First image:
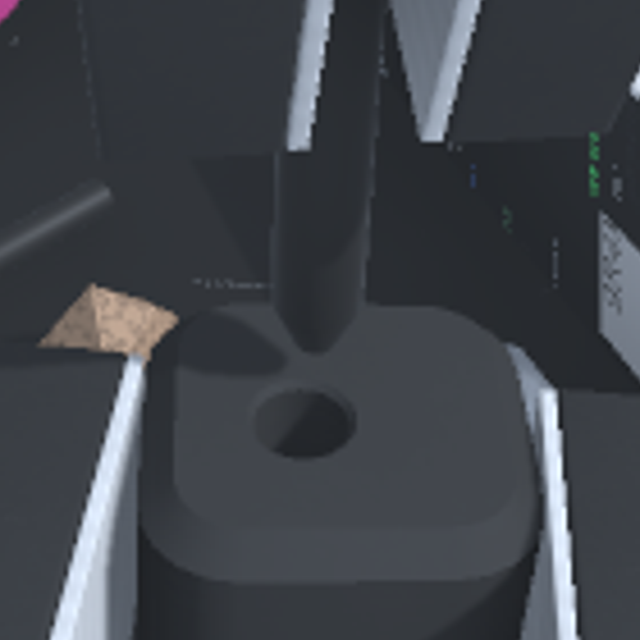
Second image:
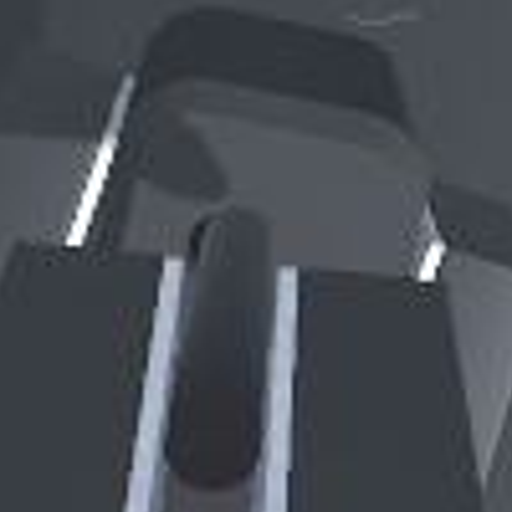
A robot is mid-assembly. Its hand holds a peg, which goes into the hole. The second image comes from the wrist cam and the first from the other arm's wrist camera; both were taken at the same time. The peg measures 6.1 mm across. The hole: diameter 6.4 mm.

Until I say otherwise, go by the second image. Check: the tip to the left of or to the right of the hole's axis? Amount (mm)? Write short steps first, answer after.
Tip at [242, 226], hole at [223, 252]
Gap along the axis ≈ 3.7 mm
Pushed straight in, it lands at [243, 210]
Its miss has a component of 17.0 px to the right
Scale that way ≈ 12.04 px/mm
Offset = 17.0 / 12.04 = 1.4 mm
=> right, 1.4 mm

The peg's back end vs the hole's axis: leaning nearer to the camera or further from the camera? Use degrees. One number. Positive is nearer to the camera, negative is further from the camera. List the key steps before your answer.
Tip at [242, 226]
30 mm back along its center line: [217, 406]
If it were straight, that would be at [234, 392]
The difference has a component of 15.4 px further from the camera
At about 14.63 px/mm, that's 15.4 / 14.63 = 1.1 mm
Its back end leans asin(1.1 / 30) = 2° that way, so its tip points nearer to the camera
=> -2

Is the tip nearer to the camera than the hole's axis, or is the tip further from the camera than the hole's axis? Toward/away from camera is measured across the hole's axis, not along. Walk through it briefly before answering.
The second image: tip at [242, 226], hole at [223, 252]
The first image: tip at [315, 337], hole at [301, 418]
Let g be the gap along the axis, d the offset away from the second image's camera, and s the offset to the right in the second image
s ≈ 1.4 mm
In the second image it looks -2.1 mm out along the axis: 0.36 g + 0.93 d - 0.01 s = -2.1
In the first image it looks 5.4 mm out along the axis: 0.71 g - 0.69 d + 0.18 s = 5.4
Solving: g = 3.7 mm, d = -3.7 mm
=> nearer

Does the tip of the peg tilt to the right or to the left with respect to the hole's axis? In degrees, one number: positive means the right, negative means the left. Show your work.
Tip at [242, 226]
30 mm back along its center line: [217, 406]
If it were straight, that would be at [234, 392]
The difference has a component of 16.1 px to the left
At about 15.63 px/mm, that's 16.1 / 15.63 = 1.0 mm
Its back end leans asin(1.0 / 30) = 2° that way, so its tip points to the right
=> 2
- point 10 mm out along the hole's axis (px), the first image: [311, 303]
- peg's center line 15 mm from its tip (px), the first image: [324, 162]
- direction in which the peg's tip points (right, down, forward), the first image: [-0.07, 0.81, 0.58]
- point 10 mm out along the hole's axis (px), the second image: [220, 299]
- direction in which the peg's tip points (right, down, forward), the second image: [-0.01, -0.20, 0.98]
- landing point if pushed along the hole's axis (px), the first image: [312, 377]

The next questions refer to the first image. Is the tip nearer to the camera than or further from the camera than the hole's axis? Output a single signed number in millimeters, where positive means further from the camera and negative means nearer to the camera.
3.9
